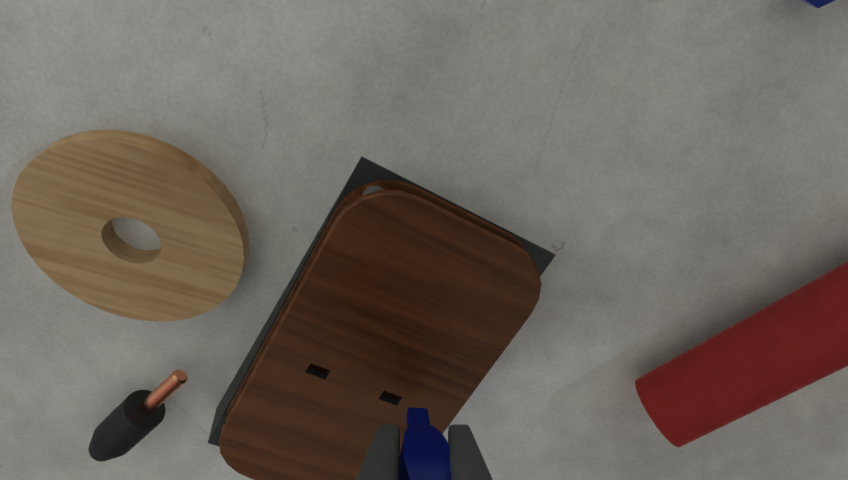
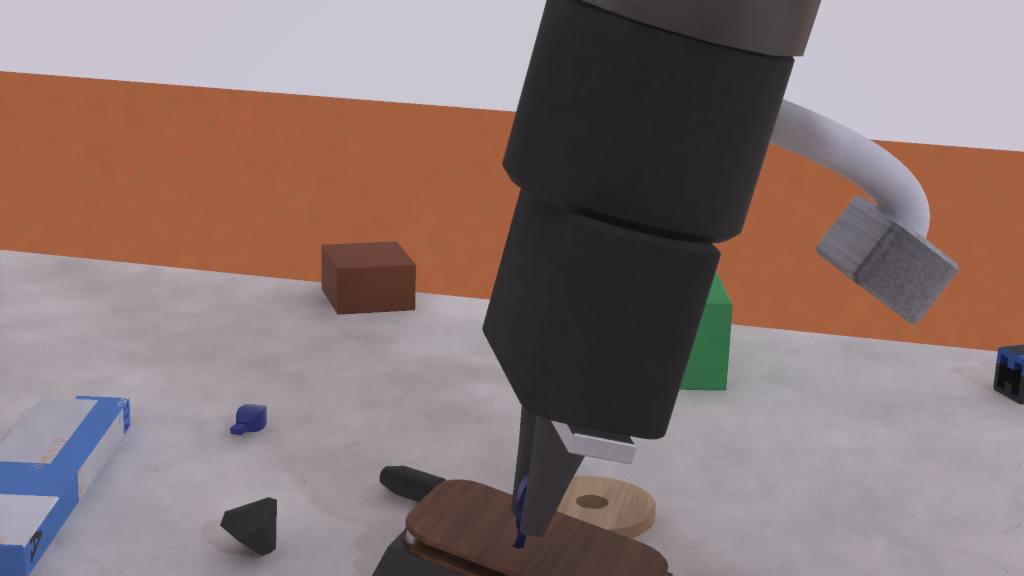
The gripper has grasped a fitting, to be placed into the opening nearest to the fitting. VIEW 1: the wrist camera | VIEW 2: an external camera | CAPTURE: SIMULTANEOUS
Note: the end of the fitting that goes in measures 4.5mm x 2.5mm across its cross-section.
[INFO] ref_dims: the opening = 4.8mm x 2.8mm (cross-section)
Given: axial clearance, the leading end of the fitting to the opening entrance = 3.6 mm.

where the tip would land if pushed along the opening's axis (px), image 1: [415, 400]
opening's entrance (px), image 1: [390, 398]
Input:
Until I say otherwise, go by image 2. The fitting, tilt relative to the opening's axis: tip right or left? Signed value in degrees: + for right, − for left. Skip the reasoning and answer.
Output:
0
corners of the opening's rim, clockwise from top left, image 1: [384, 390], [402, 397], [396, 405], [378, 399]
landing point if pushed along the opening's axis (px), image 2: [517, 553]
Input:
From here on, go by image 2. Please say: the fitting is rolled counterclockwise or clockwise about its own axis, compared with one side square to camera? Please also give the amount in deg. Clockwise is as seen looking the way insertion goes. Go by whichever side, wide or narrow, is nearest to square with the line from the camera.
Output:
Unclear from this view: somewhere between 14 degrees clockwise and 19 degrees counterclockwise. I'd look again from closer, or from another side.
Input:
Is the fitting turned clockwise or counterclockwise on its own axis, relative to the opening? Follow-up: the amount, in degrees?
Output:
counterclockwise, 20 degrees
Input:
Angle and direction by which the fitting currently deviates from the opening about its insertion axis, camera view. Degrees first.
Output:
20° counterclockwise
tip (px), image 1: [416, 411]
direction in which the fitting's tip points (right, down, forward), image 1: [-0.10, -0.44, 0.89]
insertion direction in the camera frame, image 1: [-0.10, -0.44, 0.89]
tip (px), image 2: [519, 544]
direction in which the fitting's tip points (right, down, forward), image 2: [-0.21, 0.91, 0.35]
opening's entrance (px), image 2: [518, 544]
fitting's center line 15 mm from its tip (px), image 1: [423, 464]
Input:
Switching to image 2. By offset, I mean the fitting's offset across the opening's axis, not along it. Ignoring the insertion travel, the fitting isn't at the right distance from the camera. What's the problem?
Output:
It's too close to the camera.
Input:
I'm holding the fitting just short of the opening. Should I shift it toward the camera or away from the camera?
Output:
I should shift it away from the camera.
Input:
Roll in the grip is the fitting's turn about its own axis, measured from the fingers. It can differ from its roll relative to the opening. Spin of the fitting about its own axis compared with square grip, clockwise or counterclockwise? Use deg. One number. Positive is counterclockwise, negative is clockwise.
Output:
-10
